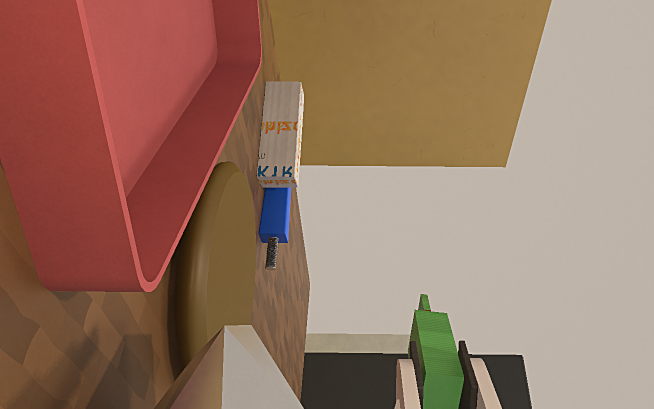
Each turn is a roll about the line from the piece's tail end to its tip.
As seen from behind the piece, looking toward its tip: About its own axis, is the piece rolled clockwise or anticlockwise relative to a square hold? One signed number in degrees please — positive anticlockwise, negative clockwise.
-7
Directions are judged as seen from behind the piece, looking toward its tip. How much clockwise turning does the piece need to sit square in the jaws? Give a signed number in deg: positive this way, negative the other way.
-7
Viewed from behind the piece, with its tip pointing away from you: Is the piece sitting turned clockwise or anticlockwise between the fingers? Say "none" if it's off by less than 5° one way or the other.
Clockwise
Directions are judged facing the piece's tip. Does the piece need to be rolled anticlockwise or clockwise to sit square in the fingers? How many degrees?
Clockwise, 7°
